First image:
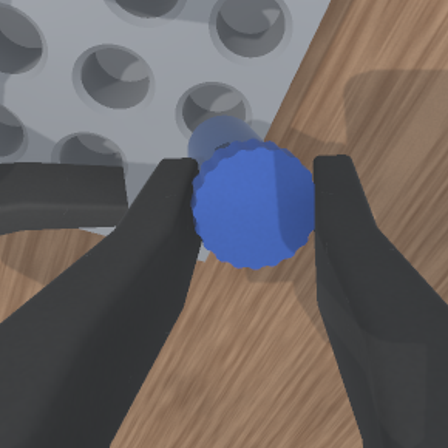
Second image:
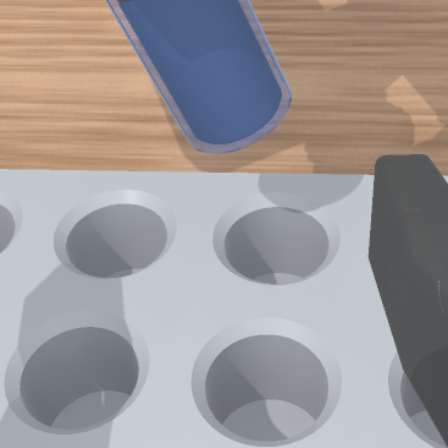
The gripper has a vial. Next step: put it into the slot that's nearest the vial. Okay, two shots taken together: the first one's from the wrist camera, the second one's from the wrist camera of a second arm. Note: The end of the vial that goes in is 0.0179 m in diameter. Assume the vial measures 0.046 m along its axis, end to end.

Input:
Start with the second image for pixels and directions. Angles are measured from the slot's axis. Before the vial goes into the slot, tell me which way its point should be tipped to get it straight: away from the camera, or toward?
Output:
Away
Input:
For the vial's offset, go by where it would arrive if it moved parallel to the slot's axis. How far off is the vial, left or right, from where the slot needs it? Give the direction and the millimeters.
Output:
5 mm left
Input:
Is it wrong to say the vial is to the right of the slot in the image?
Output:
Yes
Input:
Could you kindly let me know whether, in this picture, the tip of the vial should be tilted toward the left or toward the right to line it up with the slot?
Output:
The tip should be tilted toward the left.
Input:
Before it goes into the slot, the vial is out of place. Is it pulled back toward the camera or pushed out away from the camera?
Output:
Pushed out
